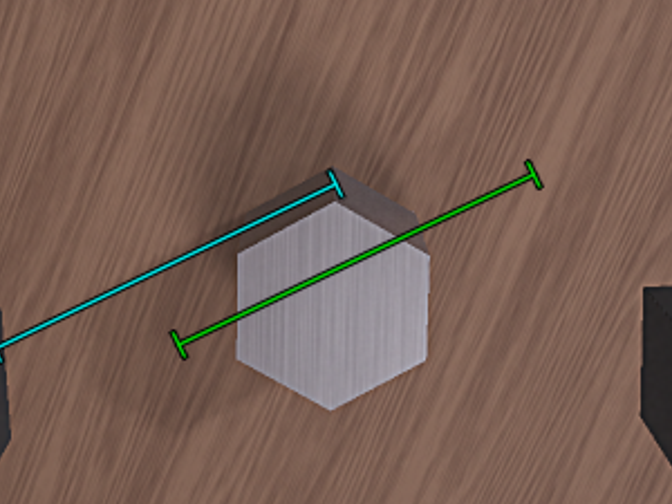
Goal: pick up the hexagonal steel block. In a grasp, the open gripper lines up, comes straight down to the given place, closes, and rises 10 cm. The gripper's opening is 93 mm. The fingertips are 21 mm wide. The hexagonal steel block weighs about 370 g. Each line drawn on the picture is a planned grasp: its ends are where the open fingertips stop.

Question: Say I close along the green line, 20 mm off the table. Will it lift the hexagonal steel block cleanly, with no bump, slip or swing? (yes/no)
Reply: yes
